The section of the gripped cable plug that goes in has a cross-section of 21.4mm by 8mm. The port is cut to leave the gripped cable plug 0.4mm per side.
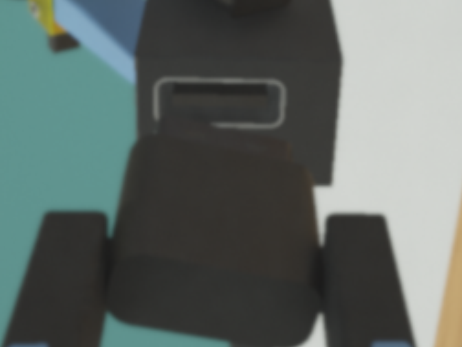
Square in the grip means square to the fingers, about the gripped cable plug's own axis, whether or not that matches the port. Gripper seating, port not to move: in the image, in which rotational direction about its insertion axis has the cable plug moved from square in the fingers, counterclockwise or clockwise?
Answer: Clockwise

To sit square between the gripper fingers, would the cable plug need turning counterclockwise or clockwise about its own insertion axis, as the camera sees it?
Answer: Counterclockwise

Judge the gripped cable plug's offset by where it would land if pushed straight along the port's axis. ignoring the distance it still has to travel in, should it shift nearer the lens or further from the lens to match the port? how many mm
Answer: further from the lens, 5.2 mm

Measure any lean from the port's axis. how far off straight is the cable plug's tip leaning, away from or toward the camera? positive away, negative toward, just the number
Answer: +3°

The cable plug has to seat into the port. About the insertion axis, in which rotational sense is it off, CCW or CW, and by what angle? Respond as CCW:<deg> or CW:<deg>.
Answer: CW:13

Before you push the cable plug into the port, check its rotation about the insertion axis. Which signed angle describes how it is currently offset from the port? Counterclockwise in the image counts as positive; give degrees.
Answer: -13°
